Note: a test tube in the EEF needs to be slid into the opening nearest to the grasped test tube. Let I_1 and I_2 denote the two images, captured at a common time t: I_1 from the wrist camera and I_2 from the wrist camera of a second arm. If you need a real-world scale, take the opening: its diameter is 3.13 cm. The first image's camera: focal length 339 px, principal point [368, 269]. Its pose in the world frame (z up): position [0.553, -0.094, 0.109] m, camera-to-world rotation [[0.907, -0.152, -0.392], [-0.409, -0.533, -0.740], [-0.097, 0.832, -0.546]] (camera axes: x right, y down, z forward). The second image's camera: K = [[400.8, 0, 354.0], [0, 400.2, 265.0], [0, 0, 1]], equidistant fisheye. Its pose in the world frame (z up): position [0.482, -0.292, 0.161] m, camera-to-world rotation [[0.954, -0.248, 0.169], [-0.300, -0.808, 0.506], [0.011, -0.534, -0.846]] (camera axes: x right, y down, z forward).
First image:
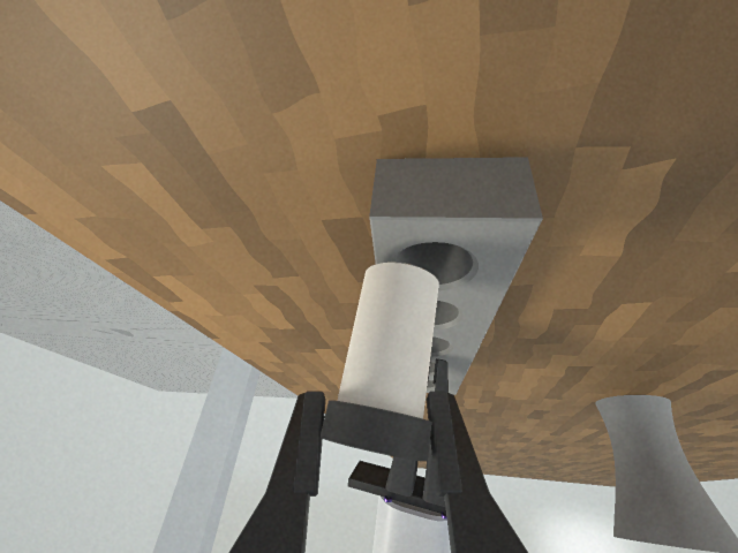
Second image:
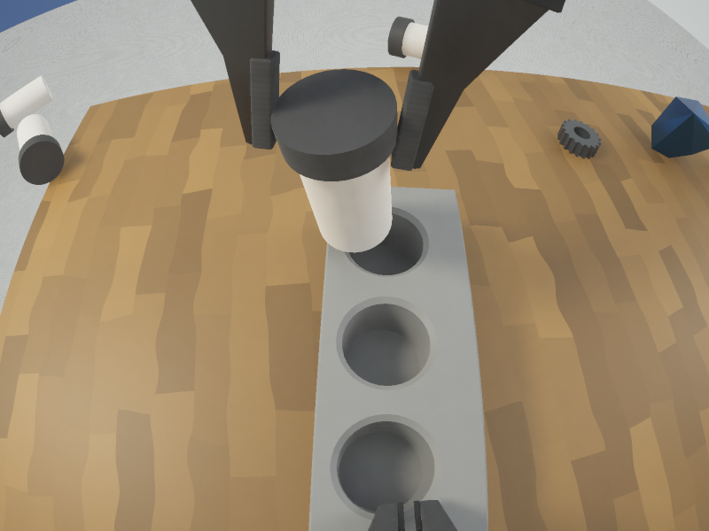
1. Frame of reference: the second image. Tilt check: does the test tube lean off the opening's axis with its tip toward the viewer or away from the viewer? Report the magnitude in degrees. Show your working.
If it were straight, the test tube would be seen about 39° from end-on
It's seen about 32° from end-on
Its back end leans 39 - 32 = 7° toward the viewer, so its tip points away from the viewer
Answer: away, 7°

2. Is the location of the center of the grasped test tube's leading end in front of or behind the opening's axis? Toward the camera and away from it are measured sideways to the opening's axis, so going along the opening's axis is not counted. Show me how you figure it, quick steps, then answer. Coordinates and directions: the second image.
The second image: tip at [355, 220], opening at [385, 239]
The first image: tip at [401, 277], opening at [433, 269]
Let g be the gap along the axis, d the offset away from the second image's camera, and s the offset to the right in the second image
s ≈ -12.4 mm
In the second image it looks 5.7 mm out along the axis: 0.59 g + 0.8 d + 0.05 s = 5.7
In the first image it looks 3.3 mm out along the axis: 0.83 g - 0.55 d + 0.07 s = 3.3
Solving: g = 6.9 mm, d = 2.8 mm
Answer: behind

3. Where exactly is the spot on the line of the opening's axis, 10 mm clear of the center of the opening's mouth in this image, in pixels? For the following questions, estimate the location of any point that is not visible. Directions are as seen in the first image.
[433, 290]

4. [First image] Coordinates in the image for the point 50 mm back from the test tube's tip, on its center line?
[378, 414]

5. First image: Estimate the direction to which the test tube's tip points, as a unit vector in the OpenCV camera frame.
[0.19, -0.89, 0.41]

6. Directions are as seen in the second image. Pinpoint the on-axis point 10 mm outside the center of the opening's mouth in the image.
[387, 223]

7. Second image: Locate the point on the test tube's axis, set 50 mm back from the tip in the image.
[337, 132]

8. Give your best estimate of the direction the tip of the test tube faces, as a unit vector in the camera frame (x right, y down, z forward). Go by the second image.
[0.10, 0.42, 0.90]

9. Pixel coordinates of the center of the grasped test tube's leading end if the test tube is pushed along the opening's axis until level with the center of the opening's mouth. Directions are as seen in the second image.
[355, 231]

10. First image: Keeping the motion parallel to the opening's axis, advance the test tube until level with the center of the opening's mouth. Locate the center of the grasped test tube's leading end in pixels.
[402, 263]
